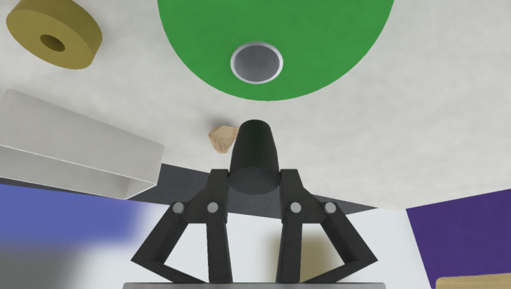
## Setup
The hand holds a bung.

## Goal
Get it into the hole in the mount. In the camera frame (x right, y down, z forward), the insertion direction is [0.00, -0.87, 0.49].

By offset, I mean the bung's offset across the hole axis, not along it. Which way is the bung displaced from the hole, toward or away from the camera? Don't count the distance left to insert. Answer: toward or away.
away

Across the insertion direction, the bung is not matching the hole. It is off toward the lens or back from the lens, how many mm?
Back from the lens, 28.1 mm.

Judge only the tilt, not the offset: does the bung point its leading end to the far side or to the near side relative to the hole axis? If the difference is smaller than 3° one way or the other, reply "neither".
Far side

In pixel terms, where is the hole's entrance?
(256,65)

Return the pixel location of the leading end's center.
(254,131)

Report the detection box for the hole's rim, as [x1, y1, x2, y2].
[233, 45, 279, 81]

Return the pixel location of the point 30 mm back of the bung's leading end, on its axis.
(254,173)

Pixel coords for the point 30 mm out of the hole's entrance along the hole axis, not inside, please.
(257,109)

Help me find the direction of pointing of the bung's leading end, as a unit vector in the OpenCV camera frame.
[0.01, -0.75, 0.66]

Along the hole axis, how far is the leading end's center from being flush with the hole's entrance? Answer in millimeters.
24.6 mm

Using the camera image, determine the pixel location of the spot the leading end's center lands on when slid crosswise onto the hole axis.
(256,100)

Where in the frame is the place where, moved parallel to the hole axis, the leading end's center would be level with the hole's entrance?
(254,99)
